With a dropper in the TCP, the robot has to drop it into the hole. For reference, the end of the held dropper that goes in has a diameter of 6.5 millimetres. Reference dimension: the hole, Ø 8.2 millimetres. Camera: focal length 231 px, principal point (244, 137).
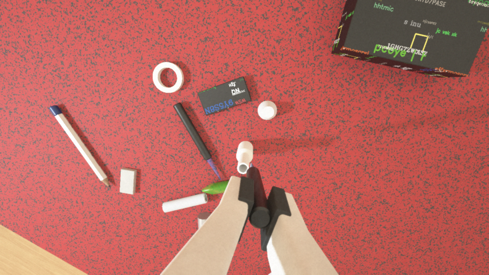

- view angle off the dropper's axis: 13°
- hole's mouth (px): (243, 168)
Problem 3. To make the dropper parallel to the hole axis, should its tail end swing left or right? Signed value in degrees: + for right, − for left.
-2
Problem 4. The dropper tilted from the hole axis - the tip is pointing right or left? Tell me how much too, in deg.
2° left
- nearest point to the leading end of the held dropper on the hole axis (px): (242, 171)
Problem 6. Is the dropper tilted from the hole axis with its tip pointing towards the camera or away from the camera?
away
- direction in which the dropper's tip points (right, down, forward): [-0.01, -0.11, 0.99]
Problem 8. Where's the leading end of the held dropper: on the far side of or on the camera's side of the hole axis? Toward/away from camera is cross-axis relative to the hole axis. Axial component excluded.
camera's side
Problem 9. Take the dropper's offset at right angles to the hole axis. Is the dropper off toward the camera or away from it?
toward
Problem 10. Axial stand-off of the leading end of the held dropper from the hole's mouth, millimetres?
Can't tell exactly at this size: probably 1 to 24 mm. A closer look would settle it.
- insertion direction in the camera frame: [0.04, -0.23, 0.97]
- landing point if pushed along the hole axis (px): (251, 160)
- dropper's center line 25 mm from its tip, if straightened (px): (251, 174)
